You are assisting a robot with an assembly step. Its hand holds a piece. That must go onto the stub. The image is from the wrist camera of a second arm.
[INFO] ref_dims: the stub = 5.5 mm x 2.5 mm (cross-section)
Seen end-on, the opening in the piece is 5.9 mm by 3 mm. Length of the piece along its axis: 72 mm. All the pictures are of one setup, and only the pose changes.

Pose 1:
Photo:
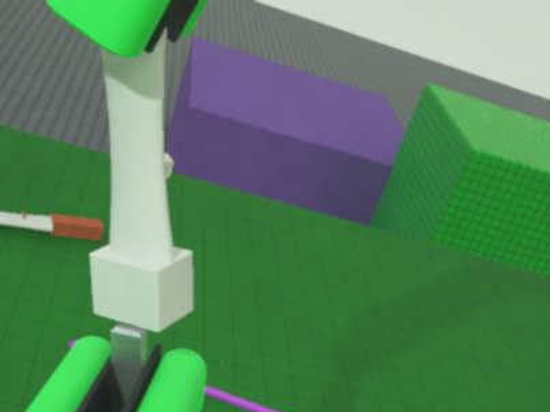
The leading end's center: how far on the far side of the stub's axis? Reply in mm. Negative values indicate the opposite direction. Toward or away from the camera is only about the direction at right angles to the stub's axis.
-0.9
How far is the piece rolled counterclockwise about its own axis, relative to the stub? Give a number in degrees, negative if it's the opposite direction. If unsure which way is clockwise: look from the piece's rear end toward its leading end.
-14
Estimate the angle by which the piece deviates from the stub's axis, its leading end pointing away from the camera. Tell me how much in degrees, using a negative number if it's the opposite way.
-3
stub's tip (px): (128, 327)
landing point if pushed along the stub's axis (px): (143, 330)
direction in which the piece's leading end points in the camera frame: [-0.04, 0.90, 0.44]

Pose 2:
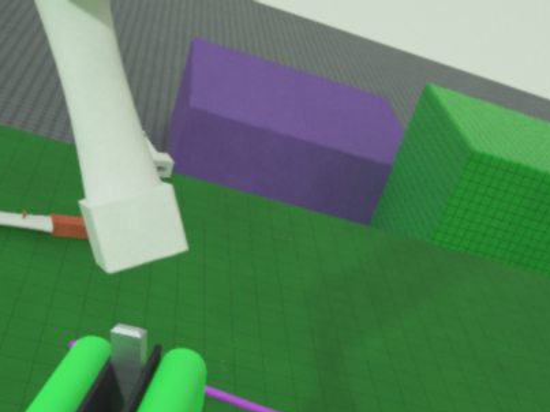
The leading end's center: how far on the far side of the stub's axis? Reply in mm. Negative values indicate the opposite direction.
-0.8
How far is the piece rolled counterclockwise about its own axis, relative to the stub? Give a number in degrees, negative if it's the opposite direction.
38
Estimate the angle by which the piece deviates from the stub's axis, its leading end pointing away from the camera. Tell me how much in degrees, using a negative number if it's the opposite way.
-12
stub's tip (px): (128, 327)
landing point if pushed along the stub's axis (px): (141, 330)
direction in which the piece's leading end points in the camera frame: [0.20, 0.92, 0.33]

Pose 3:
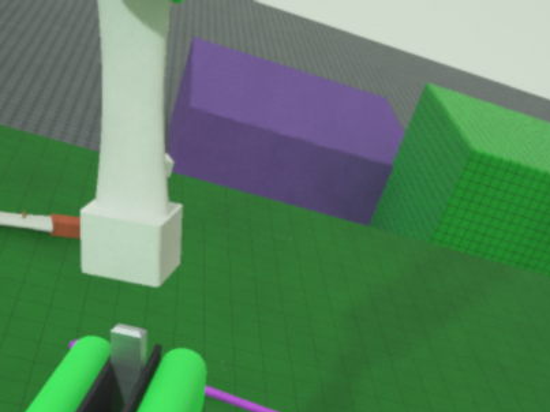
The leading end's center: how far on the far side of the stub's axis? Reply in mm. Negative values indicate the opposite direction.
1.2
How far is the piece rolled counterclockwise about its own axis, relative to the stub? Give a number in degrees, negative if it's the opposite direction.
1
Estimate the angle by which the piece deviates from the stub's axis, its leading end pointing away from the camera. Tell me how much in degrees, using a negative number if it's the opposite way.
0
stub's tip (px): (128, 327)
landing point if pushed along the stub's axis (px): (131, 324)
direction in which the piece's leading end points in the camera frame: [-0.10, 0.87, 0.48]

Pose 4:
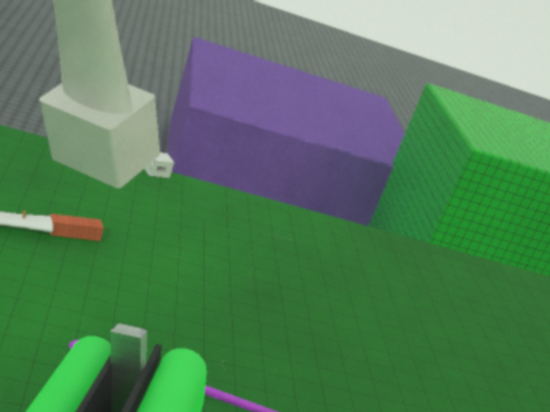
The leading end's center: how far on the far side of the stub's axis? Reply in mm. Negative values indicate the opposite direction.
1.8
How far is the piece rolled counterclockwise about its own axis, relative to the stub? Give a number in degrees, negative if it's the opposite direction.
-15
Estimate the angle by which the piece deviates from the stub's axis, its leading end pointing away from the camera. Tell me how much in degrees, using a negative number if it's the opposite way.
18
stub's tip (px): (128, 327)
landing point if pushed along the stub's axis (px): (107, 322)
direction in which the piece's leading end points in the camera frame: [-0.04, 0.67, 0.74]

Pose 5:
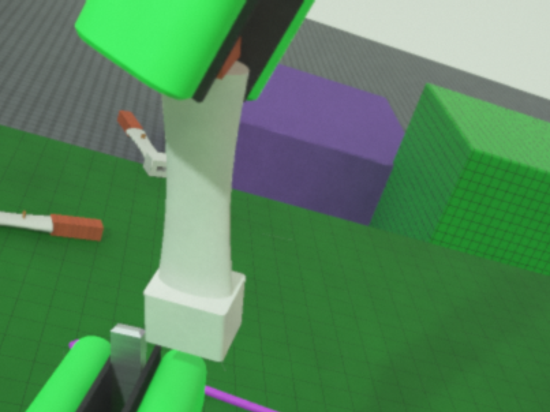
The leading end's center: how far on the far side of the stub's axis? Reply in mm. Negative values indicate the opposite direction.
-4.0
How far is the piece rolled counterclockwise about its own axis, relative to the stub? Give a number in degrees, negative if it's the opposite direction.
0
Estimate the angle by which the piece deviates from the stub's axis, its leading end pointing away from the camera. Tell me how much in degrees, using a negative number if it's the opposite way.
15
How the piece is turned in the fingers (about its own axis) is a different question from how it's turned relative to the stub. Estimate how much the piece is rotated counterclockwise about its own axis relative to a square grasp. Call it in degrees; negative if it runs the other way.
2
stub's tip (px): (128, 327)
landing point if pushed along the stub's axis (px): (193, 341)
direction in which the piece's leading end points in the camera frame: [-0.10, 0.72, 0.69]
